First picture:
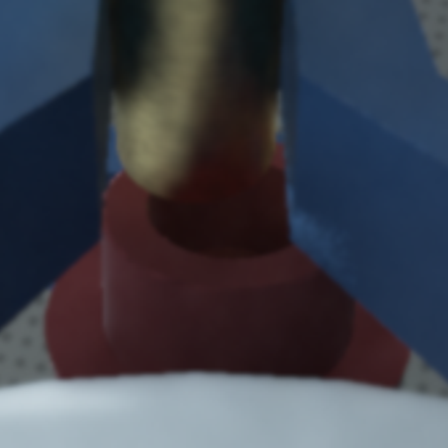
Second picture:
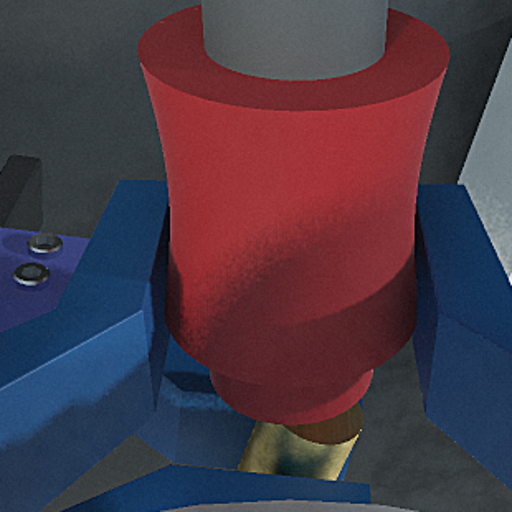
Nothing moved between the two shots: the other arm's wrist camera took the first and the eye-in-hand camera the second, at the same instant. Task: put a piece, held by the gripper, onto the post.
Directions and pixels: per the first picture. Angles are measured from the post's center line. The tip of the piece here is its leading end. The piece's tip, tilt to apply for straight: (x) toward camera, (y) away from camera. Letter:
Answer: x
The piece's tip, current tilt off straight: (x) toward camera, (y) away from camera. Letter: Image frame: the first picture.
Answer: y
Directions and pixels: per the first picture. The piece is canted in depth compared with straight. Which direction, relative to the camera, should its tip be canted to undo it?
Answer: Toward the camera
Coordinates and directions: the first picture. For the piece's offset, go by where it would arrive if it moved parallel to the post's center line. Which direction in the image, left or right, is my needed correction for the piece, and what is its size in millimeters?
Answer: Left, 2.9 mm
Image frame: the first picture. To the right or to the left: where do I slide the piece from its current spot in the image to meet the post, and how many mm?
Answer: To the left, 2.9 mm
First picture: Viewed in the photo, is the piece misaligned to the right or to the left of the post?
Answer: Right
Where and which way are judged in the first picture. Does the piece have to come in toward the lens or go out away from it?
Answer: out
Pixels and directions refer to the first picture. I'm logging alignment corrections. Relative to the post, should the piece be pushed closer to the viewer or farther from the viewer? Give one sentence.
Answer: It should be pushed farther from the viewer.
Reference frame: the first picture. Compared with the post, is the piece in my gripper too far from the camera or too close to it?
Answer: It's too close to the camera.
